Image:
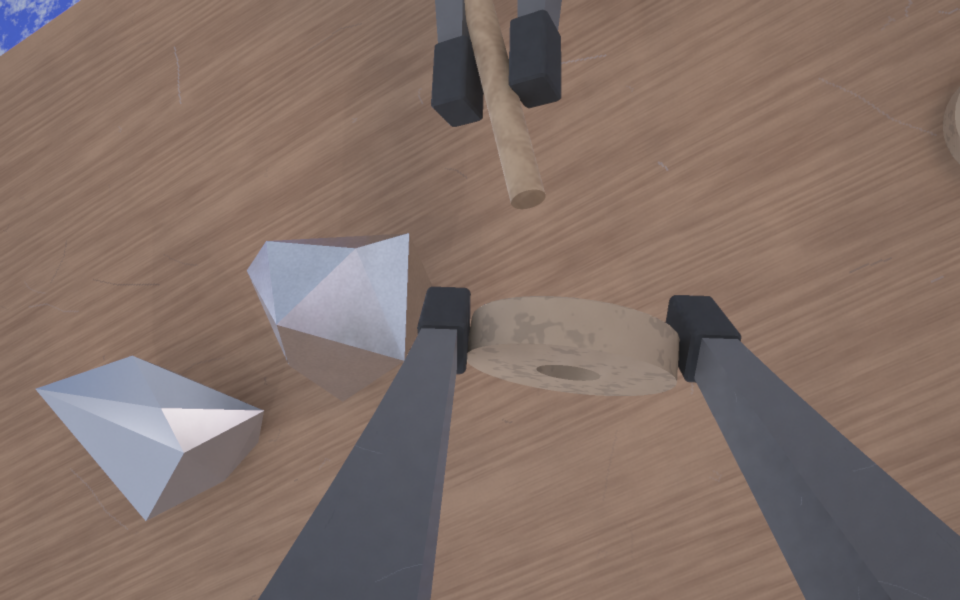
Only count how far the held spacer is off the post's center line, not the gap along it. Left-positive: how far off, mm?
-1.7 mm
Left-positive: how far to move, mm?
1.7 mm
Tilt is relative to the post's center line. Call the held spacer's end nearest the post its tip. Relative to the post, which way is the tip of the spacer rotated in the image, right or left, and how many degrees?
Right, 20 degrees
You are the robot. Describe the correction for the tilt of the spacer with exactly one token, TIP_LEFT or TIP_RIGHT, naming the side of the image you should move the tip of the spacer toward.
TIP_LEFT
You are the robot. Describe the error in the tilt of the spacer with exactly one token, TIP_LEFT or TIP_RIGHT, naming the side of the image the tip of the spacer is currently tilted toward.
TIP_RIGHT
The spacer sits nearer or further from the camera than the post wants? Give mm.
Further, 4.8 mm.
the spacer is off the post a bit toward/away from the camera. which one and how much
away, 4.8 mm
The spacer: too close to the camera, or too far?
Too far
